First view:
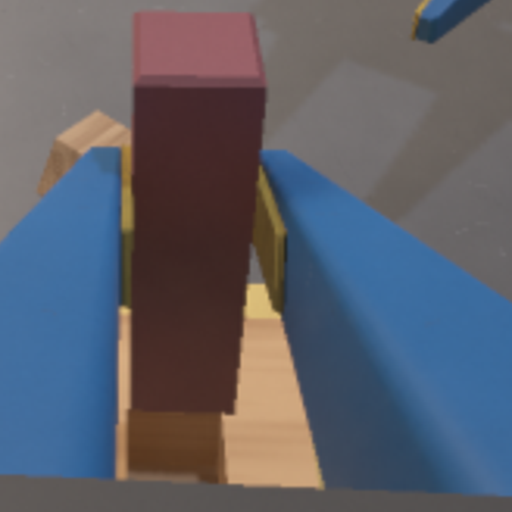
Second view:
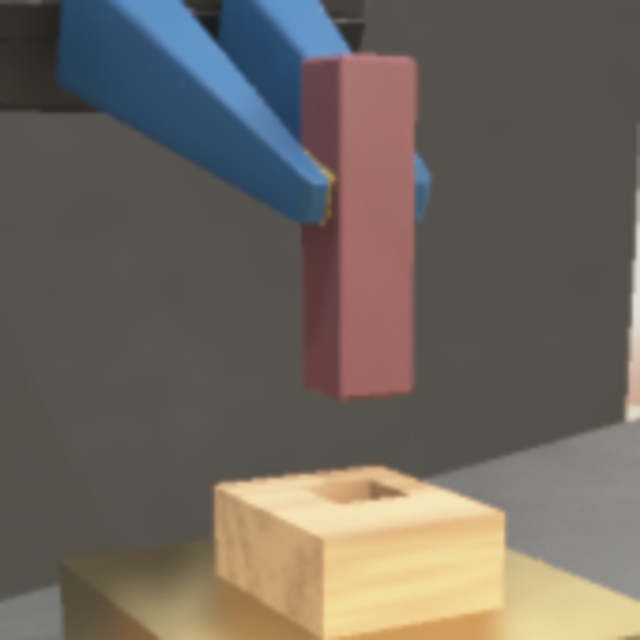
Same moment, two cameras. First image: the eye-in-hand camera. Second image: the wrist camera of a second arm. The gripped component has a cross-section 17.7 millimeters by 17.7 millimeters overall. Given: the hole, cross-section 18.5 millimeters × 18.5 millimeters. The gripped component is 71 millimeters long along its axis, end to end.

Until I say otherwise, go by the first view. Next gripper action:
It's lined up and straight, so slide it straight in.

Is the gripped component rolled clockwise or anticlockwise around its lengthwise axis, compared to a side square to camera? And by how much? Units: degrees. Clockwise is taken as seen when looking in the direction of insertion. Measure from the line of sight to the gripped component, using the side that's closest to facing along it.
5 degrees anticlockwise
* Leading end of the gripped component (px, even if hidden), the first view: (179, 372)
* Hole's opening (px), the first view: (175, 453)
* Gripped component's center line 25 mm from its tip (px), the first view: (184, 273)
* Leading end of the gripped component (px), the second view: (356, 392)
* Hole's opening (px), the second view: (355, 491)
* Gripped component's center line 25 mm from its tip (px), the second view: (357, 279)
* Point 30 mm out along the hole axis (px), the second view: (356, 360)
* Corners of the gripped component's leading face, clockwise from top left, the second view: (309, 390), (369, 385), (404, 394), (343, 400)
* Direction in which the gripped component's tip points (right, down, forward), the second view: [-0.01, 0.96, 0.27]
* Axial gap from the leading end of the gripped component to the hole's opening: 23 mm
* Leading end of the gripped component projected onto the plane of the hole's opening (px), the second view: (356, 492)
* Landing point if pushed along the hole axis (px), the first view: (175, 451)

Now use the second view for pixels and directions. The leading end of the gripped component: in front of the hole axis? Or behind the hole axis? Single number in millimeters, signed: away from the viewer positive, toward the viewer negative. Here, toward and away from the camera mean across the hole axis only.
0
